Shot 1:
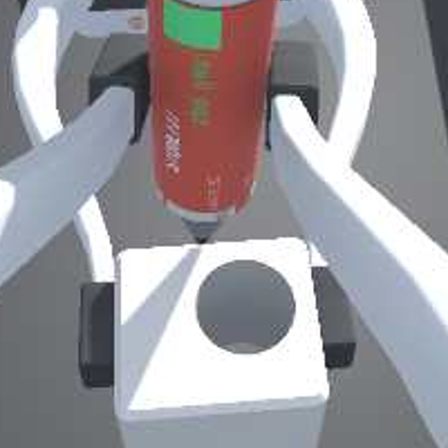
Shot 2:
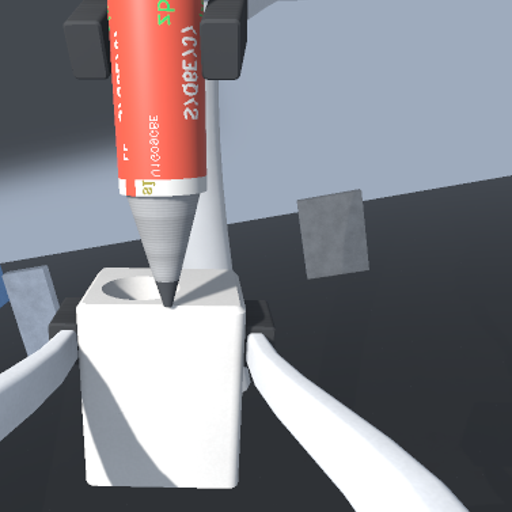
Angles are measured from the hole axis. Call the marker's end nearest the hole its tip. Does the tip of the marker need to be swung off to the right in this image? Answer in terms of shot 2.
No.

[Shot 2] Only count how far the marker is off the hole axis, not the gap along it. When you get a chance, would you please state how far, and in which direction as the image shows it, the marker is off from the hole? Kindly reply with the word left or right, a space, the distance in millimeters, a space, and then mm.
right 6 mm

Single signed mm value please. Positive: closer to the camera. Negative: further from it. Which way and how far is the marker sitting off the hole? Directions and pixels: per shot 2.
15

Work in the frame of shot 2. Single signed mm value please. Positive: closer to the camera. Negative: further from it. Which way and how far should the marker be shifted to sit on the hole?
-15

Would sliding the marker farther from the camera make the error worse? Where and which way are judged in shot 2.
No

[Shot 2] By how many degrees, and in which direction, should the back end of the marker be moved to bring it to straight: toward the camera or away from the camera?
2°, toward the camera
